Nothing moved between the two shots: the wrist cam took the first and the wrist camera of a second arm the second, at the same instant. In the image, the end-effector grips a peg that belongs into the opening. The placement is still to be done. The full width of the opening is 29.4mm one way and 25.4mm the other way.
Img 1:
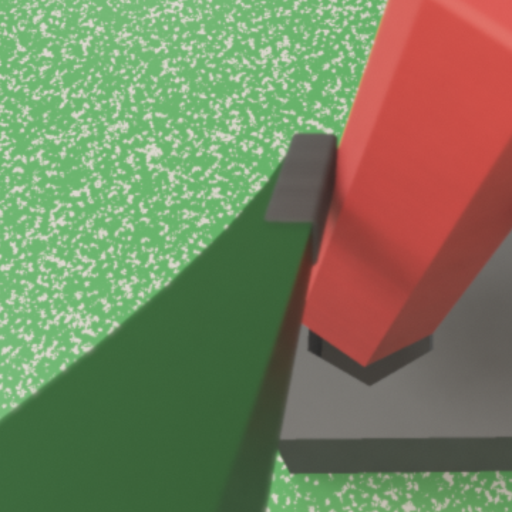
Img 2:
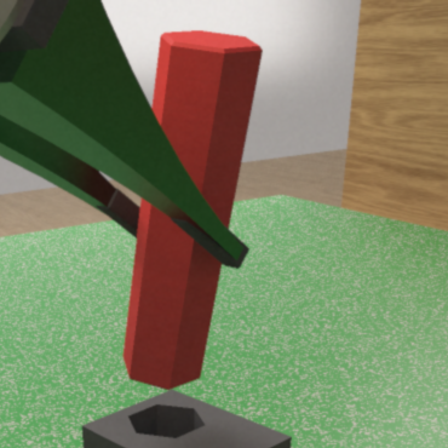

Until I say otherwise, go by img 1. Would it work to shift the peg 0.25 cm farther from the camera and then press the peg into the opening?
No. Swing the peg's rear end 11.9° left, pivoting on its leading end. Then make that move, and slide it straight in.
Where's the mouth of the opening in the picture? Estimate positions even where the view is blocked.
(371, 314)
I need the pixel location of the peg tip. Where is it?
(367, 291)
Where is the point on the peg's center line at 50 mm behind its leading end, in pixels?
(427, 177)
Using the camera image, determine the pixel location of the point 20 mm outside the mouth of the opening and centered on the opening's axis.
(367, 280)
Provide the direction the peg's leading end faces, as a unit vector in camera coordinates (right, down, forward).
[-0.23, 0.50, 0.83]
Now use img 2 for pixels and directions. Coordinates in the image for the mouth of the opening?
(165, 420)
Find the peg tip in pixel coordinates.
(160, 369)
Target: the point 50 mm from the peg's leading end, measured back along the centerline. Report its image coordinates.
(181, 233)
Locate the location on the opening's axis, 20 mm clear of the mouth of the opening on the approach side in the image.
(165, 369)
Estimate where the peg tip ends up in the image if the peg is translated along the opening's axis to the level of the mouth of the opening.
(161, 422)
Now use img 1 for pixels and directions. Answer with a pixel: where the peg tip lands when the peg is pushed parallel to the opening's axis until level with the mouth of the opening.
(371, 326)
